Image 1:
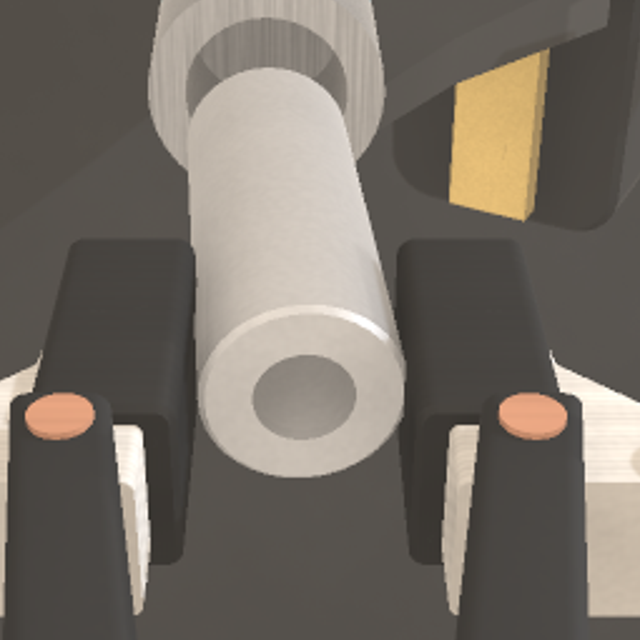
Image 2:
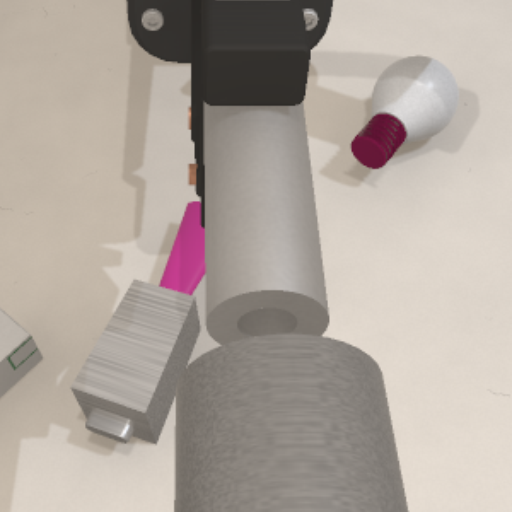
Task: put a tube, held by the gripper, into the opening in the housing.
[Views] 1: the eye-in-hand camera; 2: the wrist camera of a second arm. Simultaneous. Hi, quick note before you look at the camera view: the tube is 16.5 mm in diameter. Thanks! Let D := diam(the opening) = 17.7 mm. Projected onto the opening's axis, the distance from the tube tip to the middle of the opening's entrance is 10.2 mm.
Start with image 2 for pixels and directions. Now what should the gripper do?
Tilt the tube's rear end 3° further from the camera, pivoting on its tip. Move the tube 1 mm to the right. Then slide it straight in.
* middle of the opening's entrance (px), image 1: x=266, y=94
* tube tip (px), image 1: x=267, y=141
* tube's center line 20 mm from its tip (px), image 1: x=280, y=235
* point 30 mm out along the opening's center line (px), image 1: x=267, y=229
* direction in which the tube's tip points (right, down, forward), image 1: [-0.08, -0.53, 0.84]
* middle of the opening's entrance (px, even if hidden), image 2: x=278, y=391
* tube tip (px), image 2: x=267, y=324
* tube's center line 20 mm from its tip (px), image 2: x=259, y=209
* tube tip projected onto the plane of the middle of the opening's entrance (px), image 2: x=272, y=391
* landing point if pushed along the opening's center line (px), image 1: x=266, y=101
